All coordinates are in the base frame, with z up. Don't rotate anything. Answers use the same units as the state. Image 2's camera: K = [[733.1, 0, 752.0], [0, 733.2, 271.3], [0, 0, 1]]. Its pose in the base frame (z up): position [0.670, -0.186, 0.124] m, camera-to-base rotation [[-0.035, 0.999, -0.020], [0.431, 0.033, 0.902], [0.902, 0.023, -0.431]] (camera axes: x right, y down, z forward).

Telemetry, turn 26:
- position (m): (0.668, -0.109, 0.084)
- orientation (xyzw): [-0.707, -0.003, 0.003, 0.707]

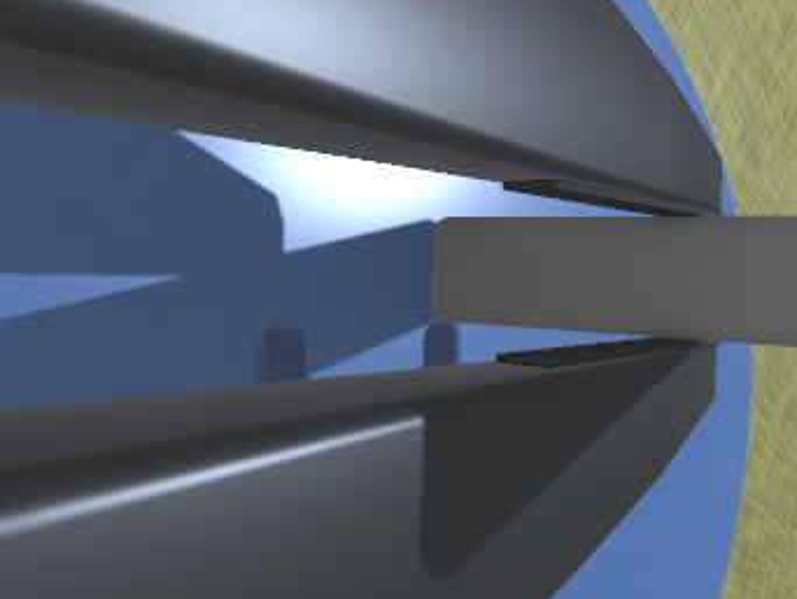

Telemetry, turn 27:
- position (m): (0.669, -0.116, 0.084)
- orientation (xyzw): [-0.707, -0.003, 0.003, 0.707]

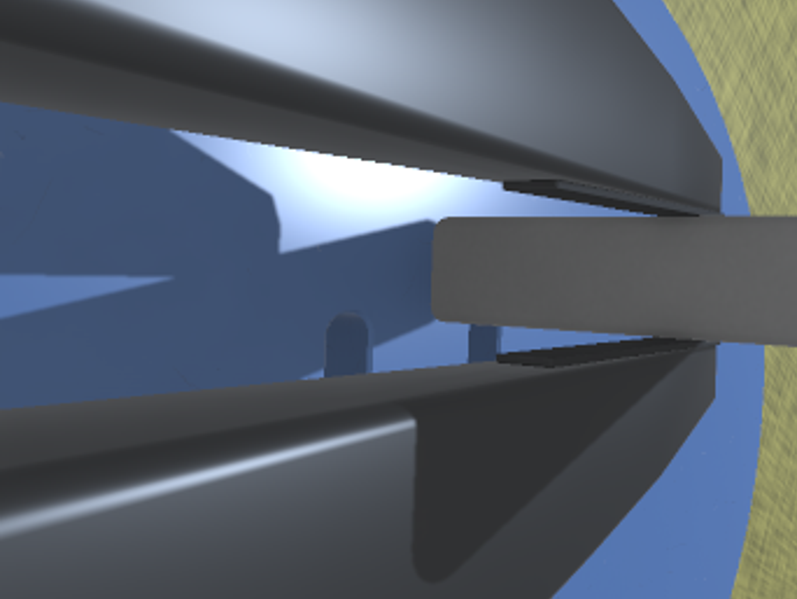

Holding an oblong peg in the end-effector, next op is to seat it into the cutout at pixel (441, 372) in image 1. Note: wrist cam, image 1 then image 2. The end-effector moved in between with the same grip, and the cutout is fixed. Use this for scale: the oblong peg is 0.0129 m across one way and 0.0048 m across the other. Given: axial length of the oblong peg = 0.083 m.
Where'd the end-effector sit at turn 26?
(0.668, -0.109, 0.084)

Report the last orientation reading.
[-0.707, -0.003, 0.003, 0.707]
